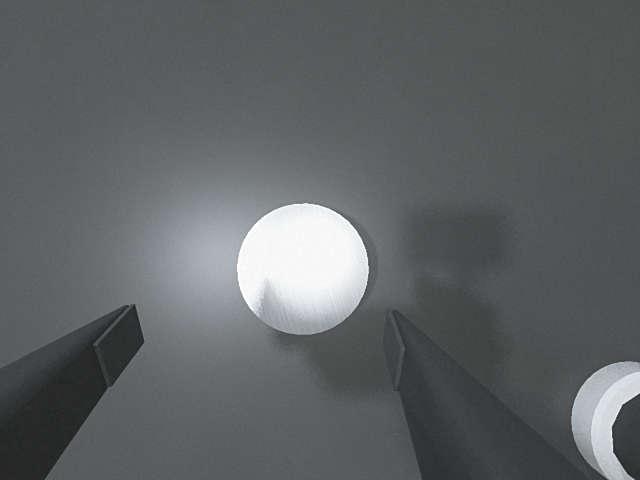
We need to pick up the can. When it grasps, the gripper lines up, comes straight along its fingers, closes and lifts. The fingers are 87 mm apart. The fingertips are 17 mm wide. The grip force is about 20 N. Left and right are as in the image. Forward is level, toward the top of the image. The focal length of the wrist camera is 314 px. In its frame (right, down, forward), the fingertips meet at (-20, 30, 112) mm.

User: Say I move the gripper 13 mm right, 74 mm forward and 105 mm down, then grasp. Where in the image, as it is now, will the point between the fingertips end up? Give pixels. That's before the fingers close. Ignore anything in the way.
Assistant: (307, 182)

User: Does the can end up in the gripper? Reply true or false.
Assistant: false

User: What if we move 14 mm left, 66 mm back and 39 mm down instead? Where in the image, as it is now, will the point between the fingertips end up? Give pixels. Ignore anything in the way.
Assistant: (247, 446)

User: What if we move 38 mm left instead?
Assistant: (155, 325)
